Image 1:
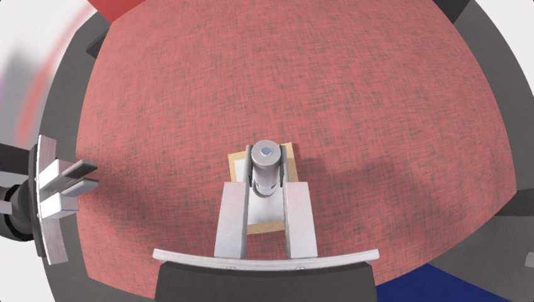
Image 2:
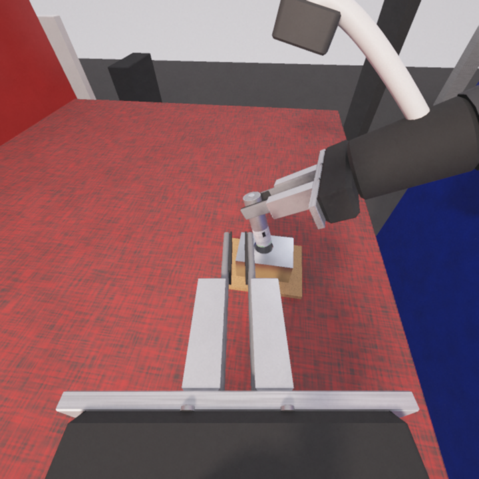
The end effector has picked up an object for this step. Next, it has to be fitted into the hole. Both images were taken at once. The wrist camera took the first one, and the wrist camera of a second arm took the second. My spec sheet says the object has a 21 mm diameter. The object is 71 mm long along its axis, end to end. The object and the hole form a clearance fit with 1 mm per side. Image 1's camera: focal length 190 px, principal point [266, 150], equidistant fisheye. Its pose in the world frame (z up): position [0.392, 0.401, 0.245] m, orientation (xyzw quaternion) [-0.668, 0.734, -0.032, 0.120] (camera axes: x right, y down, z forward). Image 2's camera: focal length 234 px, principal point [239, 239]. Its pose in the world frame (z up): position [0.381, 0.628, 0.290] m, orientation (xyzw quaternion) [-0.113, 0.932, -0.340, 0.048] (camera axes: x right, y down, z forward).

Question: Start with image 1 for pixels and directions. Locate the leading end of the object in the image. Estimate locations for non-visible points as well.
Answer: [266, 185]
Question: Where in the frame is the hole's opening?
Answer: [264, 186]
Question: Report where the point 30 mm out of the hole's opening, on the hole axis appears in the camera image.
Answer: [259, 185]
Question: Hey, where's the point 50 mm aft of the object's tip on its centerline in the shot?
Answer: [266, 164]
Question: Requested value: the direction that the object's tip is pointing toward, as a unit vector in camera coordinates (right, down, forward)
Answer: [0.00, 0.50, 0.86]
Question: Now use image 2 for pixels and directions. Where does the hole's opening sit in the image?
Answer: [263, 246]
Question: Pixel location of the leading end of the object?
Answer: [264, 242]
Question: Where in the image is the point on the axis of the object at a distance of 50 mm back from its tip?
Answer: [255, 210]
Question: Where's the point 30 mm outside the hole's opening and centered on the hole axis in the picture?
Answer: [265, 231]
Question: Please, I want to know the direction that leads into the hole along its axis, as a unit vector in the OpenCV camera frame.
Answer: [0.01, 0.64, 0.76]
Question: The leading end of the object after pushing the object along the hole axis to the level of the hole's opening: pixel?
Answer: [263, 244]
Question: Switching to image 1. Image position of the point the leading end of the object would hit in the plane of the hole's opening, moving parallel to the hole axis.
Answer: [266, 185]
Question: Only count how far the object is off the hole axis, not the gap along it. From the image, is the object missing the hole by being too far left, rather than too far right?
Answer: No
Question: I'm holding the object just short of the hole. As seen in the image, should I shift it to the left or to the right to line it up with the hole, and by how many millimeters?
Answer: To the left, 3 mm
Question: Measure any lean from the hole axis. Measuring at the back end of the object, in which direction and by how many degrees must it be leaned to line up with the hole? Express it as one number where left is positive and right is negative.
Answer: +7.3°
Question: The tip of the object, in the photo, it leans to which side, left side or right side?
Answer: left
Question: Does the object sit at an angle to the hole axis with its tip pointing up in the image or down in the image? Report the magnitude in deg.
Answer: Down, 18.3°
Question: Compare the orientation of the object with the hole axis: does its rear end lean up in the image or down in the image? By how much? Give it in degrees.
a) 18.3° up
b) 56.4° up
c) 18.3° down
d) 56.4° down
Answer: a
